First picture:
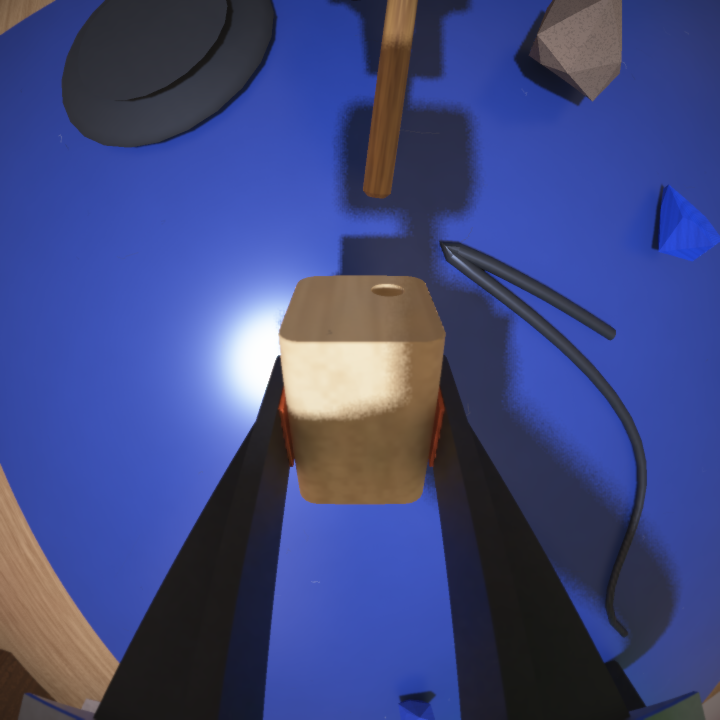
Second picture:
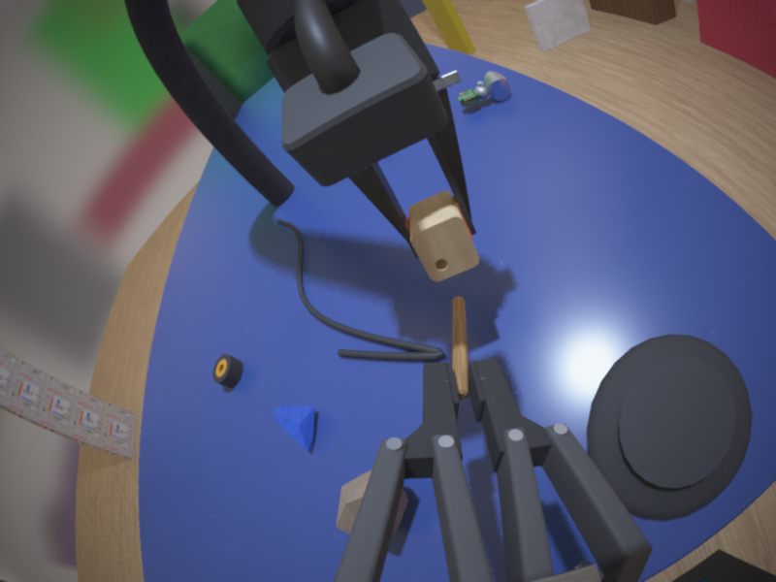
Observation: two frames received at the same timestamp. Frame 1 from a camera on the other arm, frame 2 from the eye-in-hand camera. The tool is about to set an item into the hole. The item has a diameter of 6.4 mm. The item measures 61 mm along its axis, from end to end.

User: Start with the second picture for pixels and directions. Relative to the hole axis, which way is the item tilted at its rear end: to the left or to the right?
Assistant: left

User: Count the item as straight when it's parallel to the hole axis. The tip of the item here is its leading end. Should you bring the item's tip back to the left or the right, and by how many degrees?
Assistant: The left, 6.7°

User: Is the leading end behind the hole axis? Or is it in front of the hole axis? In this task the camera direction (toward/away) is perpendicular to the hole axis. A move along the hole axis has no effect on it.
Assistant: behind

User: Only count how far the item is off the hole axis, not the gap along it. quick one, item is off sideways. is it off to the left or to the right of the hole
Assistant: to the right

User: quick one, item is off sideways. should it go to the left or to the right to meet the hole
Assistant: to the left

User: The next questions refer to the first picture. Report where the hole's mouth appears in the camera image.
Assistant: (387, 289)

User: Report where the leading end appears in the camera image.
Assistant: (376, 196)

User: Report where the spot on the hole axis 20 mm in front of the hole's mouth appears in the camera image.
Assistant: (390, 197)

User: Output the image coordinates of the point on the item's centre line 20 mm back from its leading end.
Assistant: (387, 111)

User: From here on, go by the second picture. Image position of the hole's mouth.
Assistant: (441, 264)

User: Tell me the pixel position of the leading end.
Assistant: (458, 300)

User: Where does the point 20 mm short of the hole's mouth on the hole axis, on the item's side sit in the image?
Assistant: (445, 285)

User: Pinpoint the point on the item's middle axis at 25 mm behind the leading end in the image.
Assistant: (459, 333)

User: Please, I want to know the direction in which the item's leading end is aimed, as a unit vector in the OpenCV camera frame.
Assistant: [0.14, -0.59, 0.80]

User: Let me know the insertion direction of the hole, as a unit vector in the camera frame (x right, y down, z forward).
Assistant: [0.03, -0.57, 0.82]

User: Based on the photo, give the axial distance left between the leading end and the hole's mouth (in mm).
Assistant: 18.4

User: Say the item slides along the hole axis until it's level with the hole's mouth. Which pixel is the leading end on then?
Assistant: (453, 280)

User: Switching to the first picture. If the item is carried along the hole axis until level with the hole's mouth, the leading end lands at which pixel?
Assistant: (375, 271)

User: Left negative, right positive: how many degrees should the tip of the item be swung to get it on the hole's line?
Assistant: 6.6°

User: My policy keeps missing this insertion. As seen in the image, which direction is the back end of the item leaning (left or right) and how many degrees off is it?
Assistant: Right, 6.6 degrees
